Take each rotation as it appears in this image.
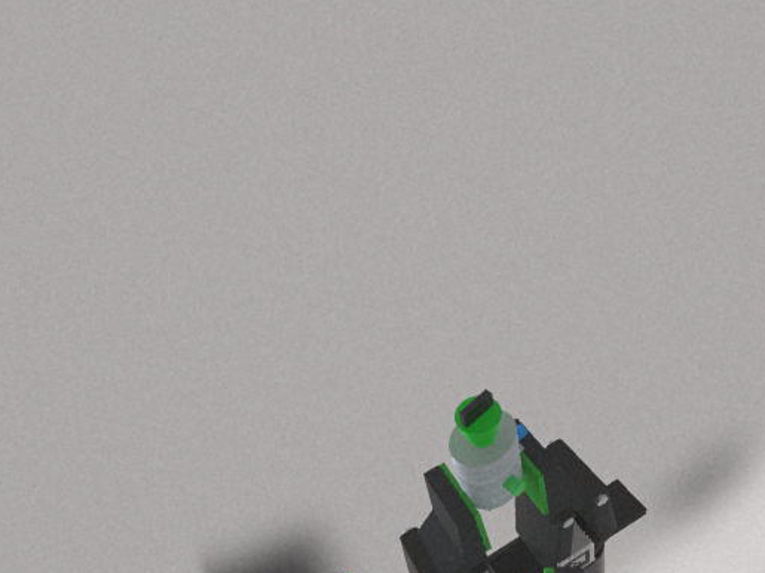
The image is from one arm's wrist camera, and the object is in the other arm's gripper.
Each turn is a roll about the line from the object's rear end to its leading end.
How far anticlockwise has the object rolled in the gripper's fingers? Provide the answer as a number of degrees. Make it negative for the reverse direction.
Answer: 14
